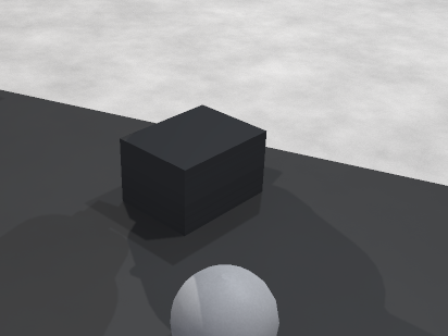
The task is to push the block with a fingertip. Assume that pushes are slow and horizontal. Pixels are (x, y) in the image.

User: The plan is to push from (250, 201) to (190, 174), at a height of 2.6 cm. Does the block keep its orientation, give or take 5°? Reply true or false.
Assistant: false
